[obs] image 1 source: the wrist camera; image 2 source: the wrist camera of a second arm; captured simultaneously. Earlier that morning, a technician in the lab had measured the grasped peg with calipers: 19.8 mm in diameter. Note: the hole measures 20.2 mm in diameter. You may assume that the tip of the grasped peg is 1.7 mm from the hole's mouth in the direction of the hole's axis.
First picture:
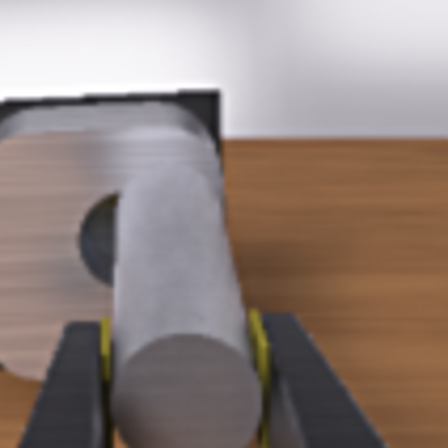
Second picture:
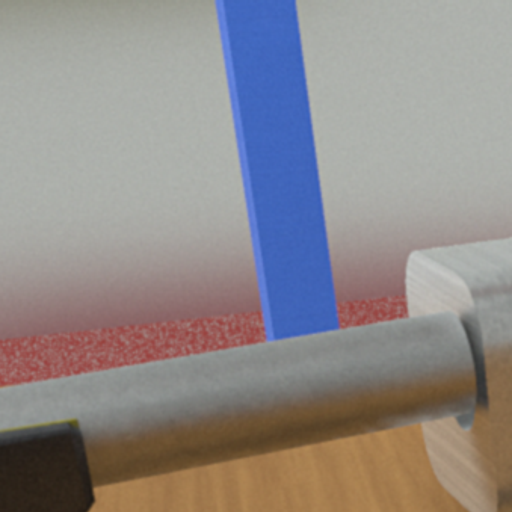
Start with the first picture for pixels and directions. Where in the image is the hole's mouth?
(130, 241)
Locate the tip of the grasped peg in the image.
(168, 213)
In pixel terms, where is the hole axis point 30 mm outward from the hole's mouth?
(131, 288)
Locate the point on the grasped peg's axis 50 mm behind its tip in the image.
(177, 301)
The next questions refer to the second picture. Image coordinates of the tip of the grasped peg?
(458, 362)
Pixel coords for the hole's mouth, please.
(457, 380)
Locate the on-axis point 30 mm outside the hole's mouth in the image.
(306, 405)
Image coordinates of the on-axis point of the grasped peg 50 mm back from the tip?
(193, 411)
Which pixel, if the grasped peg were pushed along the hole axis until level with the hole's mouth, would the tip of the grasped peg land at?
(467, 360)
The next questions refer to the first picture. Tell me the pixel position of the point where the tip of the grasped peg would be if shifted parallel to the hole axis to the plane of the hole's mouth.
(168, 211)
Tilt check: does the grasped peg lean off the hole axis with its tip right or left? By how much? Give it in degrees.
right, 0.7 deg
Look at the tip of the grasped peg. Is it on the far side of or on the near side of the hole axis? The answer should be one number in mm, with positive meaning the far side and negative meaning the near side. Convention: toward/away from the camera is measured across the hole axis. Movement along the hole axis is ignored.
-5.3
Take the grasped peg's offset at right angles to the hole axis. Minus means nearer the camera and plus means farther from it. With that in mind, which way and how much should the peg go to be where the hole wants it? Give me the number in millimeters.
+5.3 mm
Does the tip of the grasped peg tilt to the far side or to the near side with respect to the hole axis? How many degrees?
near side, 1.3 deg
